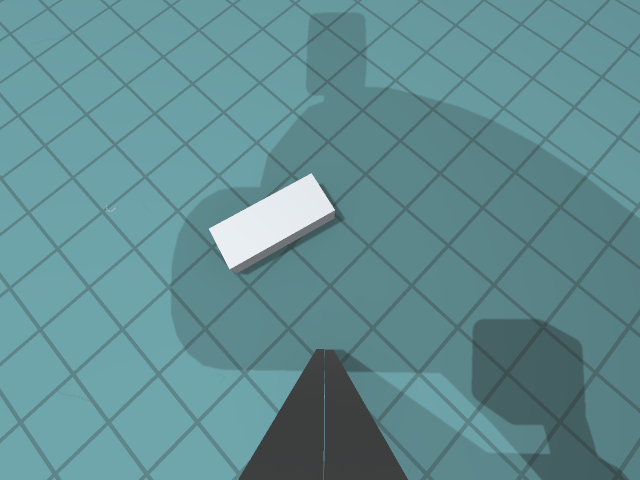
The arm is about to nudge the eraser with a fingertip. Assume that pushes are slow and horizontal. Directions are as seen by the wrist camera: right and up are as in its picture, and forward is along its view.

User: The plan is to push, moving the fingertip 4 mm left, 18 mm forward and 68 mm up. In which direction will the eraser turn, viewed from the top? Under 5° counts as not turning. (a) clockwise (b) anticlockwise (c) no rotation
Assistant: b
